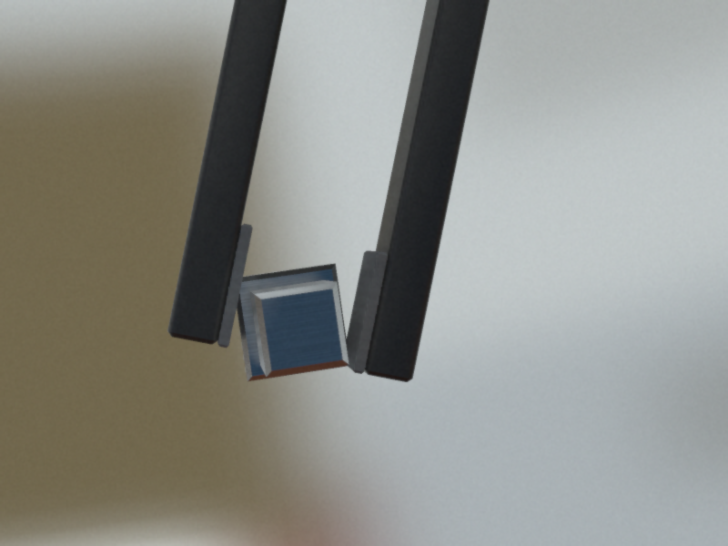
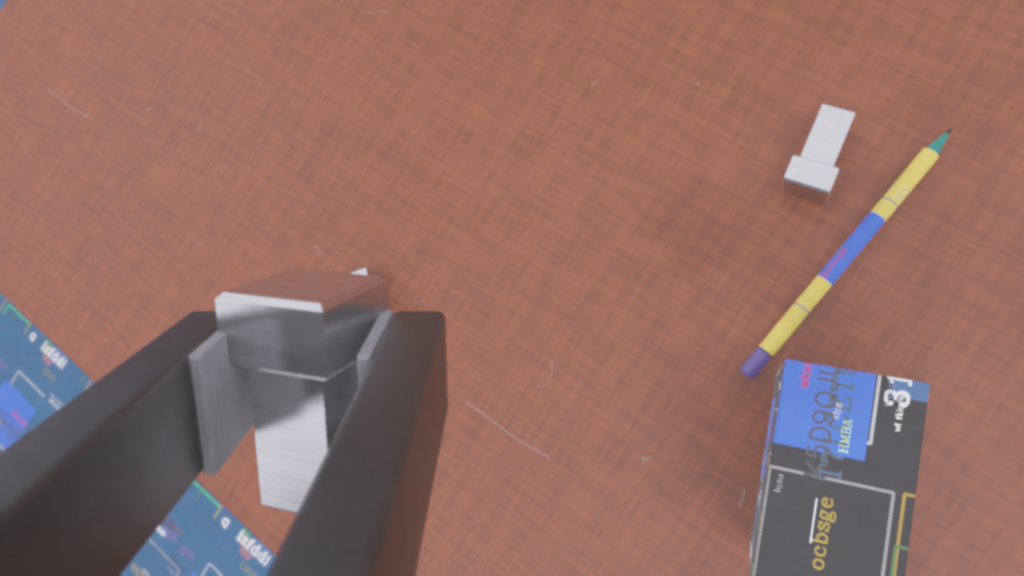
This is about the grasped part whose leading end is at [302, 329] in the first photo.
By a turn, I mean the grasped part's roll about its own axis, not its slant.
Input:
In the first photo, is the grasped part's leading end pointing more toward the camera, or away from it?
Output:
toward
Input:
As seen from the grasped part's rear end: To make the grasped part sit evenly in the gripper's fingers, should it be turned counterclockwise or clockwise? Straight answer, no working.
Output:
counterclockwise
